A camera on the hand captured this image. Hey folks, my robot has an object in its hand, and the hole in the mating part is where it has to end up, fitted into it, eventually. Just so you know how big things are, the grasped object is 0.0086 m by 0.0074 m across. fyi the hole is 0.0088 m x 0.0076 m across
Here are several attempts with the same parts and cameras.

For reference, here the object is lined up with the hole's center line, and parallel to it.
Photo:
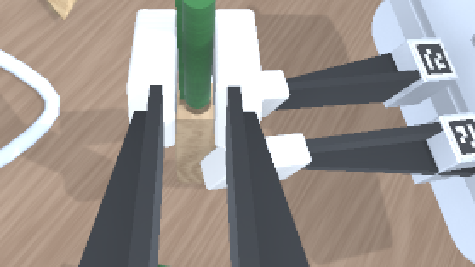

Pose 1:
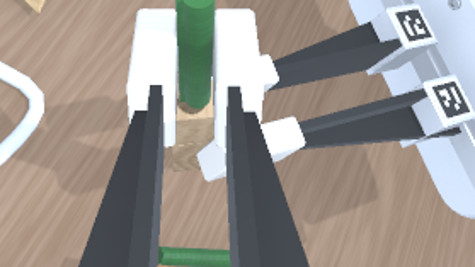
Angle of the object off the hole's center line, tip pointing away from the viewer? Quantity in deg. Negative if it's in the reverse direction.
-5
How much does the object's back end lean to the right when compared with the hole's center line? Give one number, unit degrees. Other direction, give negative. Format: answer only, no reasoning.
-1
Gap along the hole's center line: 2.3 mm

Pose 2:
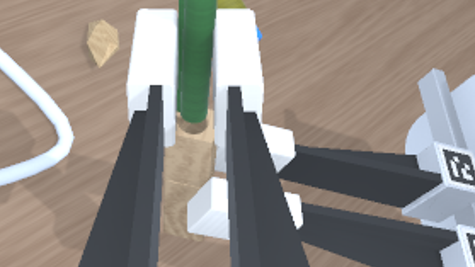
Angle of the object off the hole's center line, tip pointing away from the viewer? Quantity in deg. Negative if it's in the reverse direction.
0
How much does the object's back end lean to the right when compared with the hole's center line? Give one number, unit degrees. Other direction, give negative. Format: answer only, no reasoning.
0
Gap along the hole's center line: 4.2 mm

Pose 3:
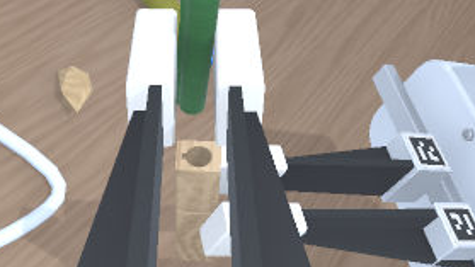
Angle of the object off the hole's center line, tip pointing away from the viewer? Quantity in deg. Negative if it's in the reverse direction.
10
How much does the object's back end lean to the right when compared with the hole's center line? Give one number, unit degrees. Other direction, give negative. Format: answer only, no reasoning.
3
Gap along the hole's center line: 23.6 mm

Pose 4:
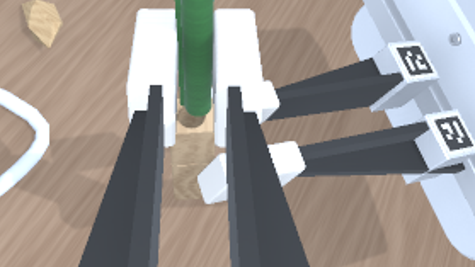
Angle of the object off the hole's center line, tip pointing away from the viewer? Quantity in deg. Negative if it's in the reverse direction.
-5
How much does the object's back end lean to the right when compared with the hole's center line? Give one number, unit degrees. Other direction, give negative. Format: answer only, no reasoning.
0
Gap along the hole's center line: 8.2 mm
